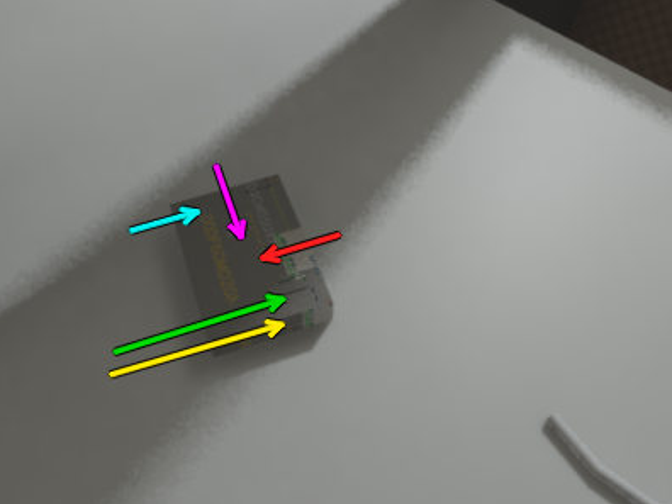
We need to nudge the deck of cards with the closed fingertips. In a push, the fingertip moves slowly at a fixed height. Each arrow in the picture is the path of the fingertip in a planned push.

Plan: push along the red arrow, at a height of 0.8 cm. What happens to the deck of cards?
It slides along with almost no turn.
